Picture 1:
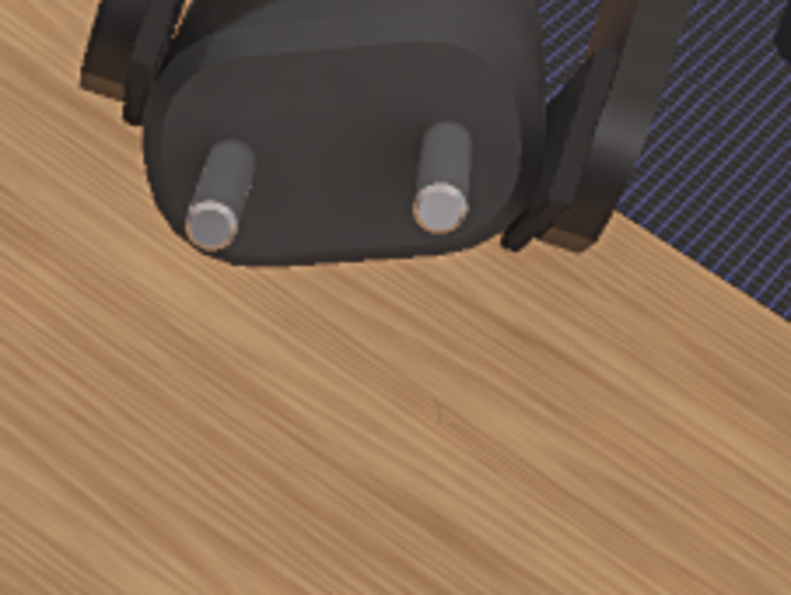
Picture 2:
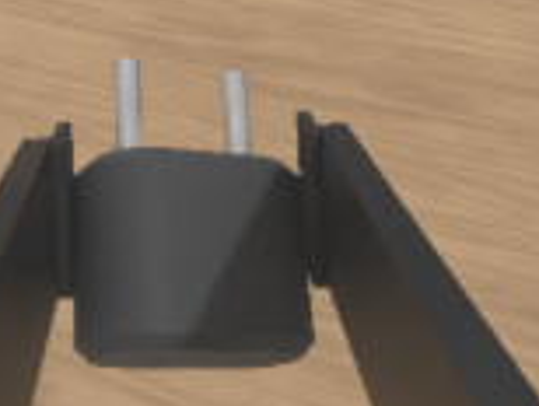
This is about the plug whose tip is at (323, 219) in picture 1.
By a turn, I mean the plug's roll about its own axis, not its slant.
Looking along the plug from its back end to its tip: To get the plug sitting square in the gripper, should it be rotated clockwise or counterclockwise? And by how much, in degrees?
24.3 degrees counterclockwise
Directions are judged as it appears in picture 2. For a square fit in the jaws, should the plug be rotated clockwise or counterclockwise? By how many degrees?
24.3 degrees counterclockwise
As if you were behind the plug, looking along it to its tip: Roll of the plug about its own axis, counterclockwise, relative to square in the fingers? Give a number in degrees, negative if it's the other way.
-24.3
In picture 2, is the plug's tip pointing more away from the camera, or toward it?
Away
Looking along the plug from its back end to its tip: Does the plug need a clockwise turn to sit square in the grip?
No
